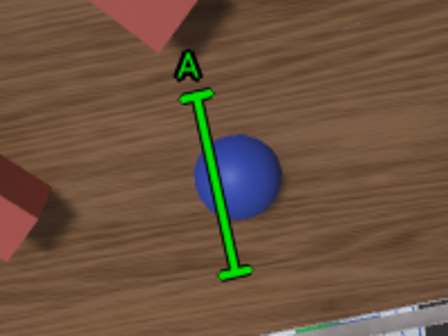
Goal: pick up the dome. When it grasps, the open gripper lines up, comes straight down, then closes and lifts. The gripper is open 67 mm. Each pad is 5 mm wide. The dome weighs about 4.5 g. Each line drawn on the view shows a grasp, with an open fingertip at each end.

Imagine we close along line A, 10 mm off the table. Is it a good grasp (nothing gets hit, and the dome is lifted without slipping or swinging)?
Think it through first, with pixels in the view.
Open fingertips: (196, 96) and (235, 272)
Way in: clear.
The fingers overlap it by 5 mm from their tips.
They meet a corner or a slope.
That's too steep for friction to hold.
Answer: No.
